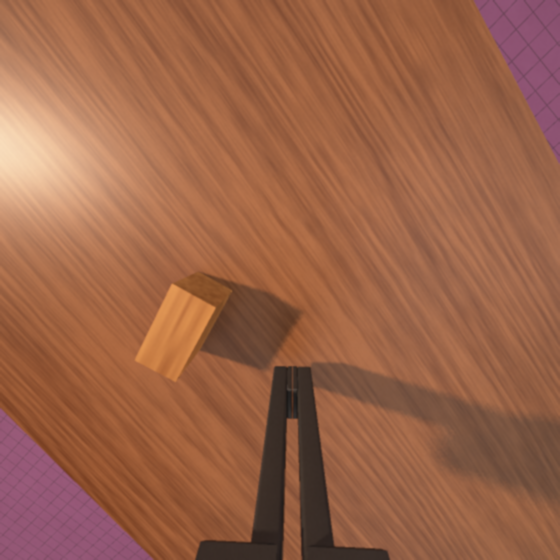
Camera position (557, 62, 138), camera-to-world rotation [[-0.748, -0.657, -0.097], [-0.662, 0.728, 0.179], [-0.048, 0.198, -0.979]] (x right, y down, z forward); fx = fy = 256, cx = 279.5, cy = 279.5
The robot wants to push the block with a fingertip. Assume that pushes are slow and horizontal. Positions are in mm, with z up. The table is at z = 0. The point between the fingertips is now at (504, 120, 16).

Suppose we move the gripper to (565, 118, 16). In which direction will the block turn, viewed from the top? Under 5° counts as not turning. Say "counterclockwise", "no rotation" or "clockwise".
counterclockwise

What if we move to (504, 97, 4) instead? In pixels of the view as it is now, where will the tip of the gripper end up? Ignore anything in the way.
(319, 340)

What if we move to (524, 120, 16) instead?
(264, 355)

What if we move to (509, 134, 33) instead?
(264, 413)
